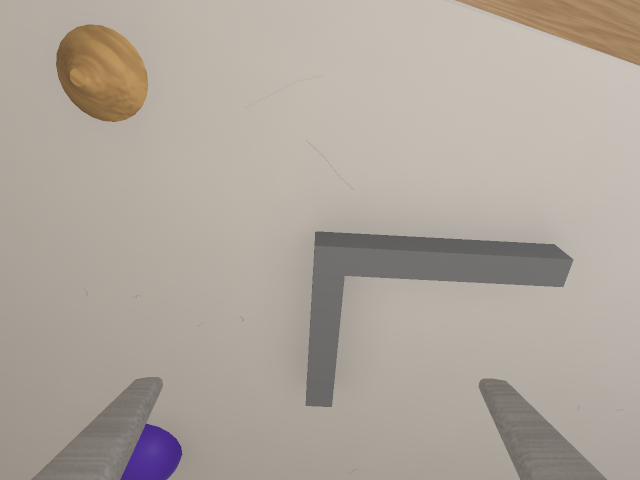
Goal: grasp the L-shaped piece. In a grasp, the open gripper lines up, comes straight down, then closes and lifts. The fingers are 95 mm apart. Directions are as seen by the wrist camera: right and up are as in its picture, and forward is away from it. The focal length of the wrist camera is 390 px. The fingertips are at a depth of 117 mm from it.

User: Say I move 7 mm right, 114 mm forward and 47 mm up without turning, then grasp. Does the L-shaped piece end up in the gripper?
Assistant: No

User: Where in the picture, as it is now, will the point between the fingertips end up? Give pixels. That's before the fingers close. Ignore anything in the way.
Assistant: (332, 233)

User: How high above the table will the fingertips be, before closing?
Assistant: 10 mm
